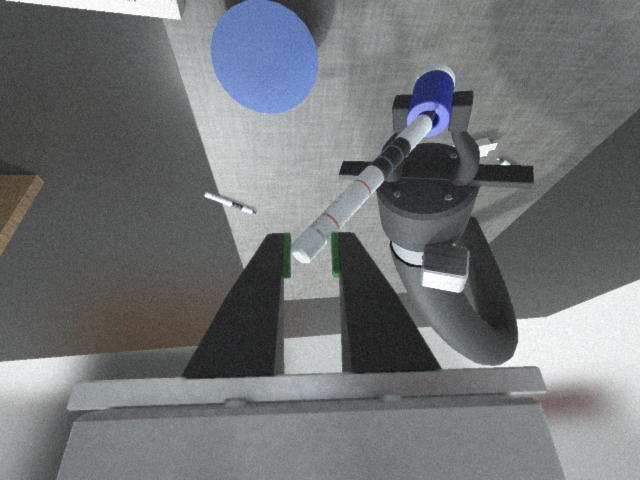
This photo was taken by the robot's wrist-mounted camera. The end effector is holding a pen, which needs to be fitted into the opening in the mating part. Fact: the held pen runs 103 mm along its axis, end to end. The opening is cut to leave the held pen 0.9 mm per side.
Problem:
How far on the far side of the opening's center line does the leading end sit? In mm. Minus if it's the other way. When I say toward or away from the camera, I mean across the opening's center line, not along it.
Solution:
-6.8
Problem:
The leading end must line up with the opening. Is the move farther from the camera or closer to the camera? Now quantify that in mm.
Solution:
6.8 mm farther
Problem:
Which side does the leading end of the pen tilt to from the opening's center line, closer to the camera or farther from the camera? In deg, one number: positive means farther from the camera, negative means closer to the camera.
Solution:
7
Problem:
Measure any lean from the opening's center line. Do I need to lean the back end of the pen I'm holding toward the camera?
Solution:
No.
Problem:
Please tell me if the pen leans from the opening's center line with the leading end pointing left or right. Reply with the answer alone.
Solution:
right
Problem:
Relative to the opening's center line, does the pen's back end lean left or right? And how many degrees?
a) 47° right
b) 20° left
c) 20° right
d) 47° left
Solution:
b
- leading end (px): [436, 109]
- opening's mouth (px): [427, 120]
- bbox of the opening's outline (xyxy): [416, 111, 438, 129]
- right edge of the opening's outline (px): [438, 121]
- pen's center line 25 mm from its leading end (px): [411, 135]
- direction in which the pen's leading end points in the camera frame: [0.62, -0.67, 0.41]
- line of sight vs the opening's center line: 37°
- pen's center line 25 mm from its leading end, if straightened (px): [430, 144]
